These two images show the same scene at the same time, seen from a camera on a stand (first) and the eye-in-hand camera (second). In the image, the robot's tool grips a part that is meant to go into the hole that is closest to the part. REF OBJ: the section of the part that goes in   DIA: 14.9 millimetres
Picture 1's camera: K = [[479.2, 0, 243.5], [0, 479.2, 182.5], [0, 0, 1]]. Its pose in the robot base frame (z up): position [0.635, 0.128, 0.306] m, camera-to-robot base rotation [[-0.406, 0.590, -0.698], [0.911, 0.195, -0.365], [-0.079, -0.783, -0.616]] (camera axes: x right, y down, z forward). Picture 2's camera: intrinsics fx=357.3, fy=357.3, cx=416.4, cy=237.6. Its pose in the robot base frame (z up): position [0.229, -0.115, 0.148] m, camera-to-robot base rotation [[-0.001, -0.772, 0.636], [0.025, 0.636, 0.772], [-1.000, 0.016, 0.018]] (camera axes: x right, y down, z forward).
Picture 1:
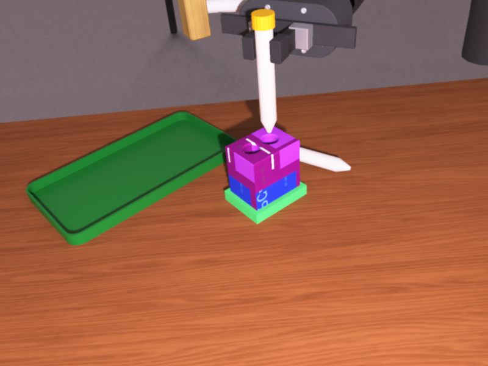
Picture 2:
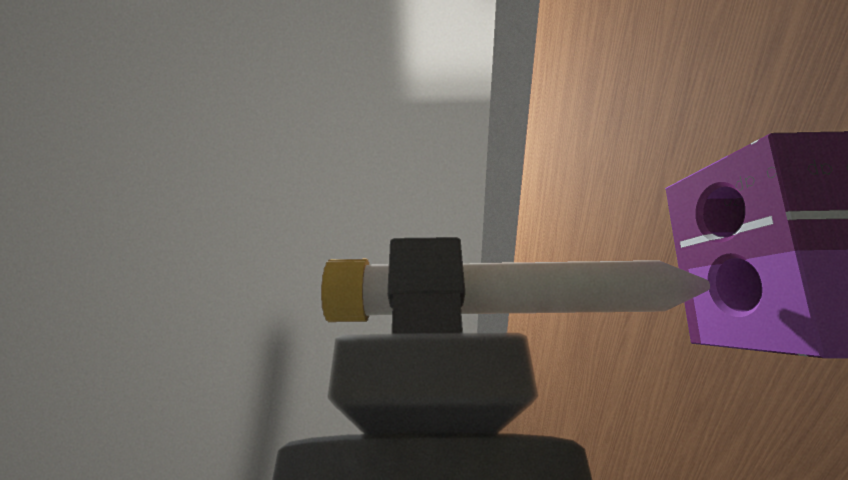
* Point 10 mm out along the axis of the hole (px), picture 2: (697, 285)
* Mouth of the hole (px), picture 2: (732, 284)

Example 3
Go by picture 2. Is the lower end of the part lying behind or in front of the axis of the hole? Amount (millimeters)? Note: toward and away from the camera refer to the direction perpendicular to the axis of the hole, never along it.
0.0 mm
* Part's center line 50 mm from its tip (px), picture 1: (266, 82)
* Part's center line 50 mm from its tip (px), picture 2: (533, 287)
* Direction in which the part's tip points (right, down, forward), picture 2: [1.00, -0.02, -0.02]
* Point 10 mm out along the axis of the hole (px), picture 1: (269, 129)
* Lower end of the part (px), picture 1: (269, 131)
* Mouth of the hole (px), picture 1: (269, 138)
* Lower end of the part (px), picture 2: (704, 285)
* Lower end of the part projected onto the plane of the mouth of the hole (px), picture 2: (732, 284)
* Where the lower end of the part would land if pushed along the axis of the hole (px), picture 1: (269, 138)

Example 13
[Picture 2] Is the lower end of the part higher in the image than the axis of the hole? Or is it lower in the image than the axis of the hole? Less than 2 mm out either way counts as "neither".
neither
